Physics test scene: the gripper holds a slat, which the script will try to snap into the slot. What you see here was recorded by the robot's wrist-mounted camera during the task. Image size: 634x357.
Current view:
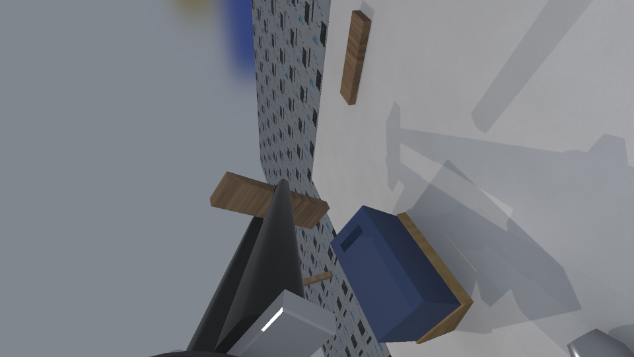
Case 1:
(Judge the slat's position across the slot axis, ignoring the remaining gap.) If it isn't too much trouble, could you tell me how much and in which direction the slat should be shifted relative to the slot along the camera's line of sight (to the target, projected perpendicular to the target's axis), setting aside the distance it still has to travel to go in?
12.4 mm toward the camera

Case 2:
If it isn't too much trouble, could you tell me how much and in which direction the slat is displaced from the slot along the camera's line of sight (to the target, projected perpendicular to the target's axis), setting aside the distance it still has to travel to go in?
12.4 mm away from the camera

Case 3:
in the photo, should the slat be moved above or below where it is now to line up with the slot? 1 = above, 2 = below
2

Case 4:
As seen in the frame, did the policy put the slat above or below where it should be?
Above
